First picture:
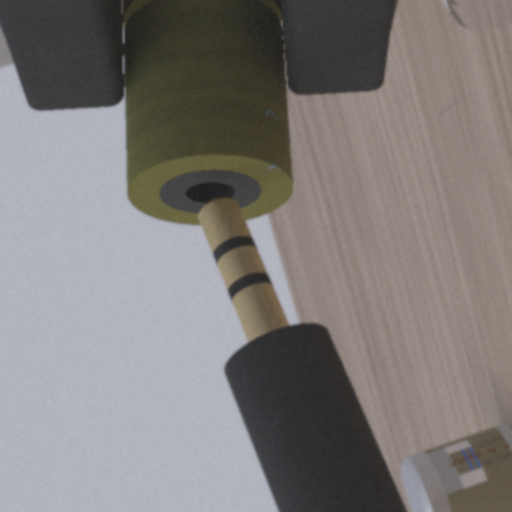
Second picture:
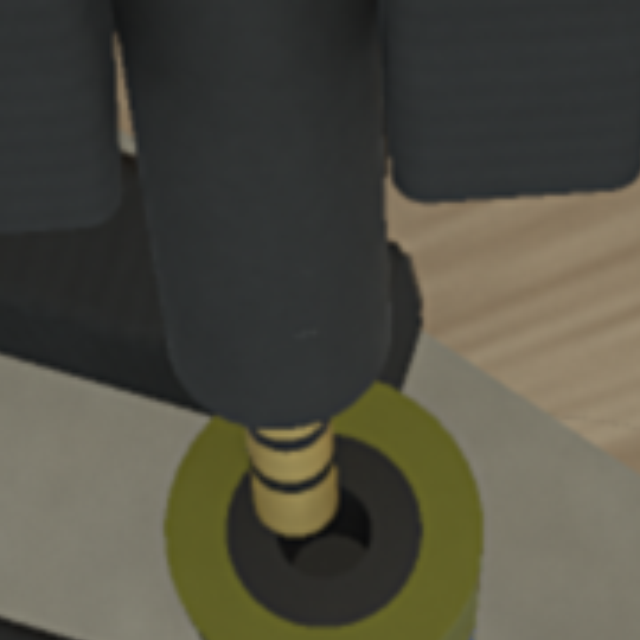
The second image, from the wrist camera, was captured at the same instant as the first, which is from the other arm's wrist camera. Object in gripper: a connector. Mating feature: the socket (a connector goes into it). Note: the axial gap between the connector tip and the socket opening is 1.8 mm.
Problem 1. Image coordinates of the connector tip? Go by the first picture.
(216, 205)
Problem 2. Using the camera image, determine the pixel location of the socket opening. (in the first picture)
(210, 192)
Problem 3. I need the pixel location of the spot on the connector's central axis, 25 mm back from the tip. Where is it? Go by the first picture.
(329, 480)
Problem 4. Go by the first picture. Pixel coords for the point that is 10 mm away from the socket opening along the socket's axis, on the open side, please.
(215, 305)
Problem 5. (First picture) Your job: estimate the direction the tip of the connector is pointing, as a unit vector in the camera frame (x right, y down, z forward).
[-0.35, -0.85, 0.40]
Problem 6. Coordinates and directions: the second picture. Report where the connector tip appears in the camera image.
(296, 504)
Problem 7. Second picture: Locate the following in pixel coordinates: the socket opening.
(323, 530)
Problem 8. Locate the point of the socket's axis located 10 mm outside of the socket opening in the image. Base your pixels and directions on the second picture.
(315, 489)
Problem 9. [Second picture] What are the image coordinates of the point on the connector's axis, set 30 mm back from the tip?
(253, 87)
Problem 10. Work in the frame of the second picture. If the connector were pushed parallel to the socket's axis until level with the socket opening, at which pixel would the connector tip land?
(298, 511)
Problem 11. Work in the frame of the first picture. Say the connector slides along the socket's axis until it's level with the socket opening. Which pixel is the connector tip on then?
(215, 185)
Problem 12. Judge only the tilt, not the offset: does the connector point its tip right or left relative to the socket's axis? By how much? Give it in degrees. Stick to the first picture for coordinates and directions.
left, 17 degrees
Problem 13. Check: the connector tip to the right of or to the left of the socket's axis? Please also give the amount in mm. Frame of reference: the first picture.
0 mm
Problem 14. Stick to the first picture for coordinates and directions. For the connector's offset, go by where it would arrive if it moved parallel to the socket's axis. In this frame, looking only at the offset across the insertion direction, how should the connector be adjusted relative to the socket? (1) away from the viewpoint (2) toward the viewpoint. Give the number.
1
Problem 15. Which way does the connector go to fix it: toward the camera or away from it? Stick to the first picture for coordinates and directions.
Away from the camera, 1 mm.
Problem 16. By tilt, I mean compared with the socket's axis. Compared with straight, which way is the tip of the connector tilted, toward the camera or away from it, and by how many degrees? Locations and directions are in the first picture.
Away from the camera, 7°
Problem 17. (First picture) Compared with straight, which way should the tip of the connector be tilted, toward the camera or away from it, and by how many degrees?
Toward the camera, 7°
